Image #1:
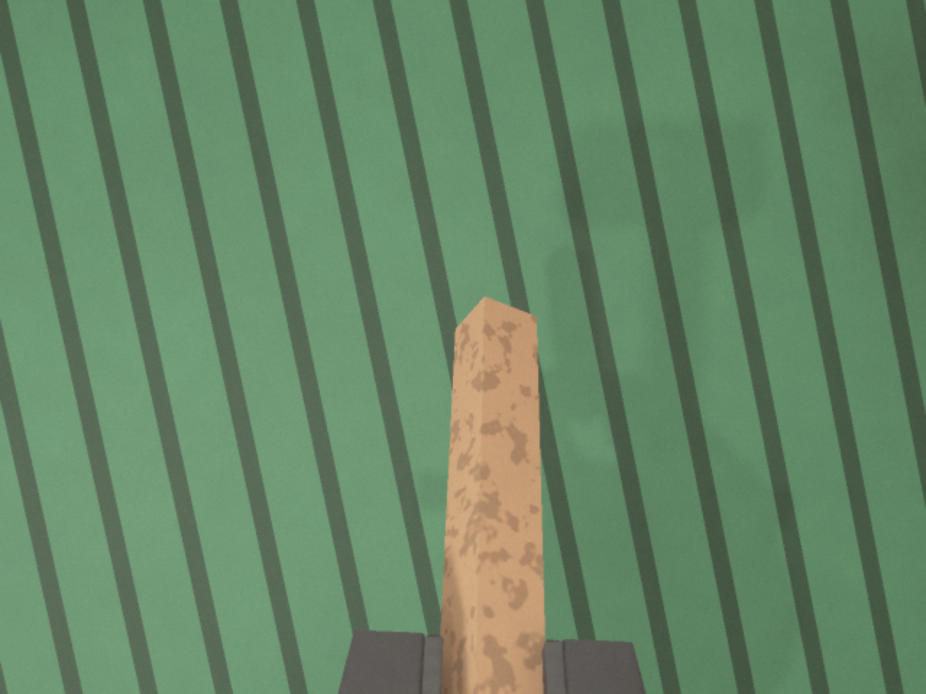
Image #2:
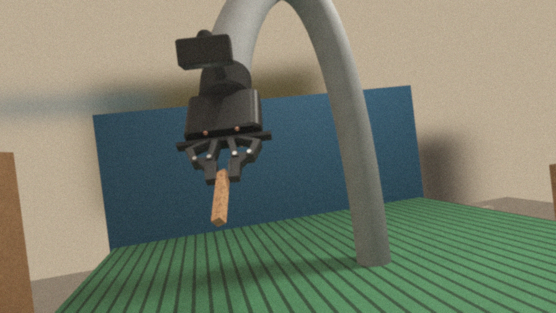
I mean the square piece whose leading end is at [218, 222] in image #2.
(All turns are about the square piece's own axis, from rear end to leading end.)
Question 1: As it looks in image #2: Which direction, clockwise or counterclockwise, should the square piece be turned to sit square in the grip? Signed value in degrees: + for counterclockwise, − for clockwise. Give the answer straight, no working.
-26
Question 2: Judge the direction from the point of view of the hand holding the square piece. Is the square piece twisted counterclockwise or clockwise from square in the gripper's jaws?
clockwise
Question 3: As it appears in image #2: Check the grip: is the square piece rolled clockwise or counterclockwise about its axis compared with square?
counterclockwise
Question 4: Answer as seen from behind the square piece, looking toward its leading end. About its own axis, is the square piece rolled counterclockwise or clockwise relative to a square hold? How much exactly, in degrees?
clockwise, 26°
